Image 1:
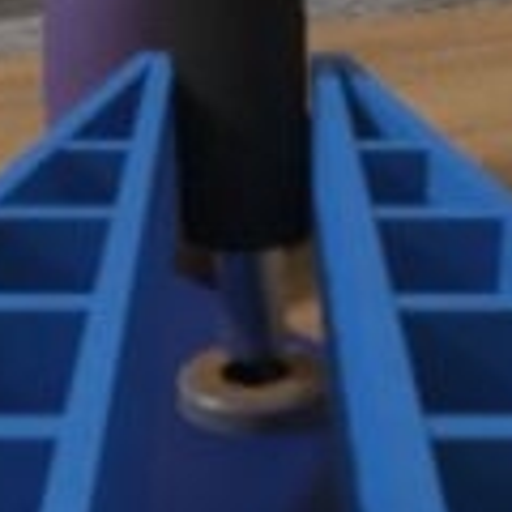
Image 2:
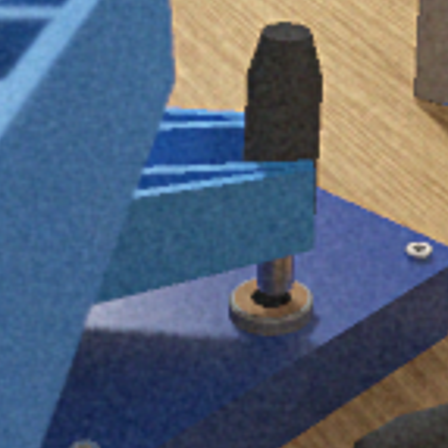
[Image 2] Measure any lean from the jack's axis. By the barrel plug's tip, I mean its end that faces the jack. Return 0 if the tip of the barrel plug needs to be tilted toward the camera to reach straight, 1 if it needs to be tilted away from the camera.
1
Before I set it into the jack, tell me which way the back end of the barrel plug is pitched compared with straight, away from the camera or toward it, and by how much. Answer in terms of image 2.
Away from the camera by 2°
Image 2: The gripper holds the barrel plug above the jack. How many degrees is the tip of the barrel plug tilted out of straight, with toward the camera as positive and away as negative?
+2°
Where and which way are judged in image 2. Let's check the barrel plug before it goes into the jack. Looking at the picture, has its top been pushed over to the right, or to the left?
Right
